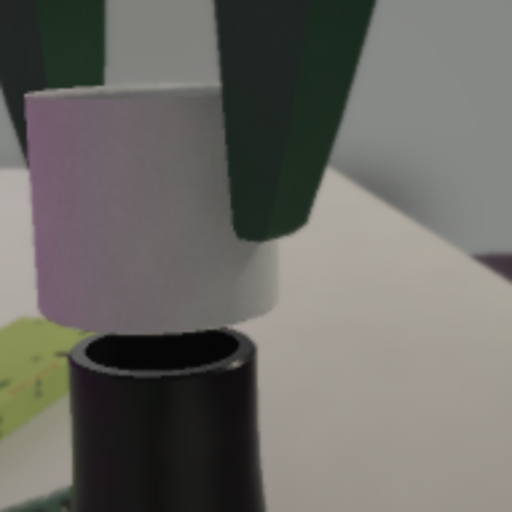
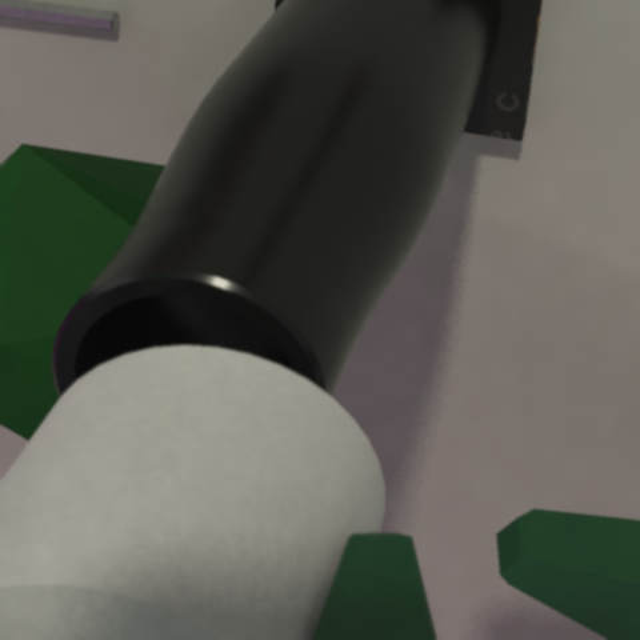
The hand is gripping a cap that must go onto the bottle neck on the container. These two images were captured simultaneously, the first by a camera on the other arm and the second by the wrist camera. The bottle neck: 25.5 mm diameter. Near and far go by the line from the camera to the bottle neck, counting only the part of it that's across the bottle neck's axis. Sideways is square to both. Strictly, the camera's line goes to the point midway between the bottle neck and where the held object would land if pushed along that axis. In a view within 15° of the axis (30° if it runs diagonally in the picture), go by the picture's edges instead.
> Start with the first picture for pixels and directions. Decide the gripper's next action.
Move the cap 6 mm away from the viewer. Then push it straight on.
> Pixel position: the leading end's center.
(159, 301)
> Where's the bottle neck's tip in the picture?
(162, 346)
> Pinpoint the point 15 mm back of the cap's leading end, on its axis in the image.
(155, 184)
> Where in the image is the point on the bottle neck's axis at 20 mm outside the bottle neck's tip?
(156, 200)
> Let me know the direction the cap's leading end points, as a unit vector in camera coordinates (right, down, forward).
[0.03, 0.98, 0.19]
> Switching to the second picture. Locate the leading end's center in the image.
(215, 483)
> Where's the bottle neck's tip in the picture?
(188, 387)
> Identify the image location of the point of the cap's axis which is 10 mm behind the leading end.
(174, 567)
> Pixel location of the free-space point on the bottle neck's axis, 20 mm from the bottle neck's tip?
(98, 544)
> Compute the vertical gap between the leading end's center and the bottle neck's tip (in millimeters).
8
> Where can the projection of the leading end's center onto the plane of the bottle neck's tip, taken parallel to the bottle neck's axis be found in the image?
(243, 425)
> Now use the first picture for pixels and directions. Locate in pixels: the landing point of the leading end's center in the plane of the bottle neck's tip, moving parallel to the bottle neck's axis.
(162, 361)
